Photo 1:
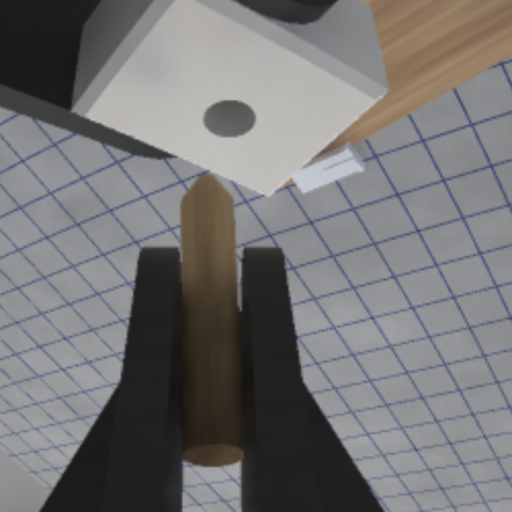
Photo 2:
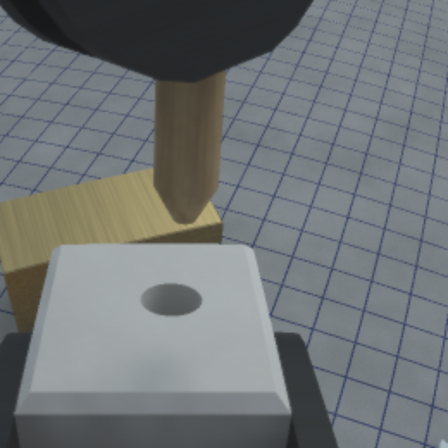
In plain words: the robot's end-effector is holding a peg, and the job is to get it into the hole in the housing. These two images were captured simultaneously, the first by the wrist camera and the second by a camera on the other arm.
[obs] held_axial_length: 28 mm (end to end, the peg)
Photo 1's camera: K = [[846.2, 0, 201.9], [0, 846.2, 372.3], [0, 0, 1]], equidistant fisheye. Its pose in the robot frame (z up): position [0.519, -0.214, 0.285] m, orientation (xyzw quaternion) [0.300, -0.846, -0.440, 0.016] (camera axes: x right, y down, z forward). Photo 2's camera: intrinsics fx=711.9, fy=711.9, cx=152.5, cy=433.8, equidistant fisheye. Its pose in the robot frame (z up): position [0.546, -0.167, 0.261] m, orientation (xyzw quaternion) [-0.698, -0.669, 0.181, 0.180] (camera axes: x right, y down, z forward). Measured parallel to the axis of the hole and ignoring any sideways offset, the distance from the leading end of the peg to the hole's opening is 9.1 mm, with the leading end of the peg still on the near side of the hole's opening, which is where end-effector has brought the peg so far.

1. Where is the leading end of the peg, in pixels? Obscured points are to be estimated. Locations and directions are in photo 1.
x=206, y=179
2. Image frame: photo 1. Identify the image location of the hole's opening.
x=229, y=119
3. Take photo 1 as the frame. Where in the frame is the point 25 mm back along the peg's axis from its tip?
x=212, y=416
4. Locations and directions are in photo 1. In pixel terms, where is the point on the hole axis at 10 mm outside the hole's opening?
x=232, y=190
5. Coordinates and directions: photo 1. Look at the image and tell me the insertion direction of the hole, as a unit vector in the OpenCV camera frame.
[0.00, -0.88, 0.48]
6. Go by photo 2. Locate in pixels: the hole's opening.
x=171, y=299
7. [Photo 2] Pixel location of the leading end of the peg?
x=184, y=219
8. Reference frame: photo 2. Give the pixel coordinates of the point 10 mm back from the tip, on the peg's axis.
x=189, y=99
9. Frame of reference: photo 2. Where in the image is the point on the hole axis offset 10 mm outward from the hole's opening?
x=173, y=197
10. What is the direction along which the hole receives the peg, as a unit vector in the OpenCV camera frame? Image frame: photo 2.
[0.00, 0.73, 0.68]
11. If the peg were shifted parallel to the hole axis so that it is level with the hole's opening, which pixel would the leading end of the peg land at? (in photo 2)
x=181, y=313
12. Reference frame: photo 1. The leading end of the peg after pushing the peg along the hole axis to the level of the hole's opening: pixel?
x=206, y=115
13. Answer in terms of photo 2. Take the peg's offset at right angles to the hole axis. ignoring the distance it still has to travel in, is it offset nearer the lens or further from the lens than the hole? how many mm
nearer the lens, 2 mm
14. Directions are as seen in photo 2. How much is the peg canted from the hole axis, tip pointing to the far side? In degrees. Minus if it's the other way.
-2
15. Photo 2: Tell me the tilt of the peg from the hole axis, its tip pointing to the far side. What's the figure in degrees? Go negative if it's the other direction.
-2
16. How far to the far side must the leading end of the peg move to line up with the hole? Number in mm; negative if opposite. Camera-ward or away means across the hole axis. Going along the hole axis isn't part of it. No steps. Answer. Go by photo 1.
+1
